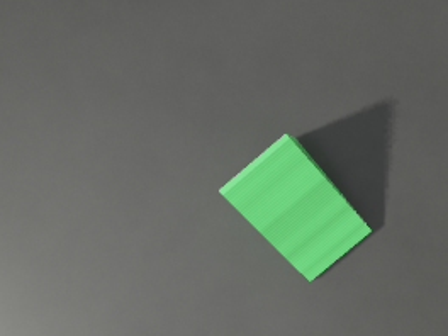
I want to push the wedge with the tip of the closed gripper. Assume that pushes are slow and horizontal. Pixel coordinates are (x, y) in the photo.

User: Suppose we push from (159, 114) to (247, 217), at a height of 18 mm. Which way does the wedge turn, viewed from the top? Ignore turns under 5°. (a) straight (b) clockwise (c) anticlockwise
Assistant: c
